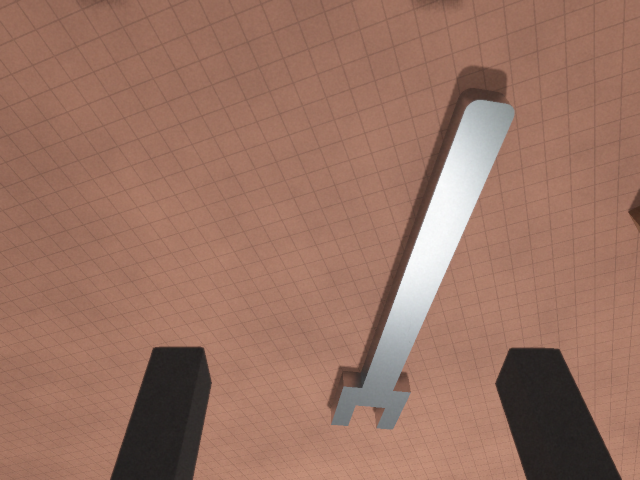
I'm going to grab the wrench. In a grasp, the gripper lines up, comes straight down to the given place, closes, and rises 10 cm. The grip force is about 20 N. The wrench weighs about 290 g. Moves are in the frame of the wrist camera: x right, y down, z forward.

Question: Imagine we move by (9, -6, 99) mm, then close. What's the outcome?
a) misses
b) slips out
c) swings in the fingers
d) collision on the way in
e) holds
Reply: e

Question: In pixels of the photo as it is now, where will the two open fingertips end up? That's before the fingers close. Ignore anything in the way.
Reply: (279, 292) and (439, 293)
